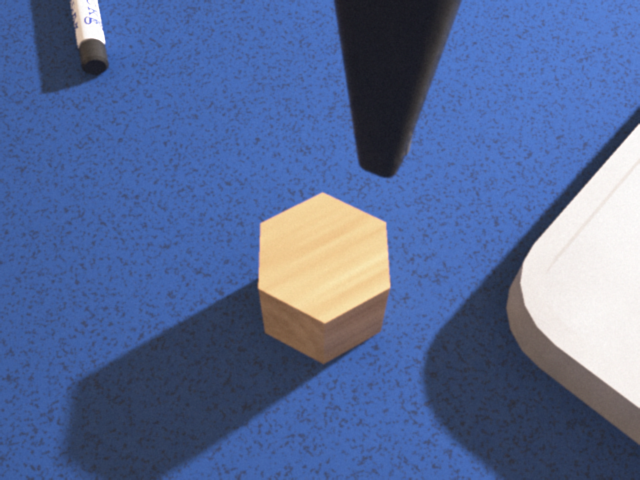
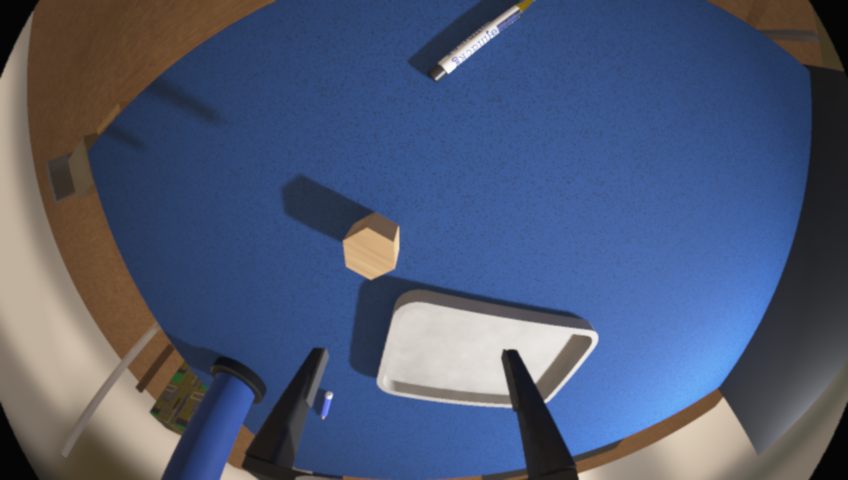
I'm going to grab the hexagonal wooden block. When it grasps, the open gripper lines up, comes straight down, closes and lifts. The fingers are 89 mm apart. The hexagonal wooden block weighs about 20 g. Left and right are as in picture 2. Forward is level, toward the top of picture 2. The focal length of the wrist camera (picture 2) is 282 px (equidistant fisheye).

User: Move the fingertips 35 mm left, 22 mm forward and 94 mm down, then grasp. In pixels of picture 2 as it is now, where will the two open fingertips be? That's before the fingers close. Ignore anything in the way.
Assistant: [317, 237] and [431, 235]

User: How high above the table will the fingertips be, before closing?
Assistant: 11 mm

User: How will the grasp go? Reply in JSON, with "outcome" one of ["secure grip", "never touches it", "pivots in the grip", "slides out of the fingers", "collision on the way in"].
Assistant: {"outcome": "secure grip"}

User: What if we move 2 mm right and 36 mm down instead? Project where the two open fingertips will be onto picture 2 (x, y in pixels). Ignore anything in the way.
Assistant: [347, 309] and [493, 309]

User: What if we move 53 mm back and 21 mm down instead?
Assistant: [352, 380] and [482, 382]

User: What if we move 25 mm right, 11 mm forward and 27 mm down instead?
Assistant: [380, 305] and [537, 302]
